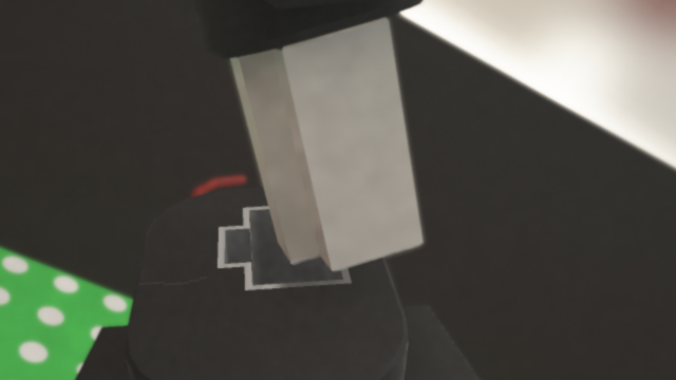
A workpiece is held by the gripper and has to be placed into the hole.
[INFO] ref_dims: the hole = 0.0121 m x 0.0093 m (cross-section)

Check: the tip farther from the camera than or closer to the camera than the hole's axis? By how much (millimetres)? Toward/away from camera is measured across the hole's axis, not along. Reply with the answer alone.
4 mm closer

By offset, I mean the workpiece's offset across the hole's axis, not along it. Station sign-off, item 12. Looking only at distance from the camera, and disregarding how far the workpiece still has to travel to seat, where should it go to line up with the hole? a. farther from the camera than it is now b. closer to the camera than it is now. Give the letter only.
a

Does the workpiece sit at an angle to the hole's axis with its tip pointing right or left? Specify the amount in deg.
12° right

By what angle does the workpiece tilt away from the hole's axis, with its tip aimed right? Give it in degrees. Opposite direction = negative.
12

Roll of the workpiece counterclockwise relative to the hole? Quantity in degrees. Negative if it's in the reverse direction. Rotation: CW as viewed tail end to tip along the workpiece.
9

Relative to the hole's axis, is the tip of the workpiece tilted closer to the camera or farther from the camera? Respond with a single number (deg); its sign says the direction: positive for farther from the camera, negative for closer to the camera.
-10

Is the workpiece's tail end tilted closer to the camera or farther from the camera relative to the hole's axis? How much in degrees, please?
10° farther
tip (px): [353, 234]
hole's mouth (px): [292, 242]
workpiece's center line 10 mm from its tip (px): [326, 104]
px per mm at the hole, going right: 11.7
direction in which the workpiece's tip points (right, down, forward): [0.25, 0.87, 0.43]
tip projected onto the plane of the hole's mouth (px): [352, 268]
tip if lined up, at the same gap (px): [291, 210]
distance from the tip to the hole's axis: 6 mm
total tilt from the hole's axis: 15°
